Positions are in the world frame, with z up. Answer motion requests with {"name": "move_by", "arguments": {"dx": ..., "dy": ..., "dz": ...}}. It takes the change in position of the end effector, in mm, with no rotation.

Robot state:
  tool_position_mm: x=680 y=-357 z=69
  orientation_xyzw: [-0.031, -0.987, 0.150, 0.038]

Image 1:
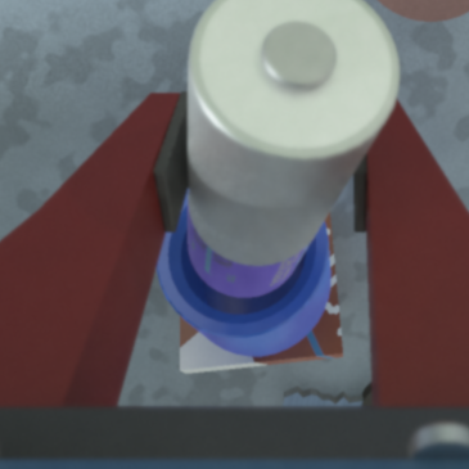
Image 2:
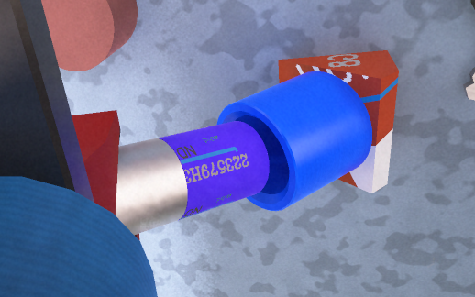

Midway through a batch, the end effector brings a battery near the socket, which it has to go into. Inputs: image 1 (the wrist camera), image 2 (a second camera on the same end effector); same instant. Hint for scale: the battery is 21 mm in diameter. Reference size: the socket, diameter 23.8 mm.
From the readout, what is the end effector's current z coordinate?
69
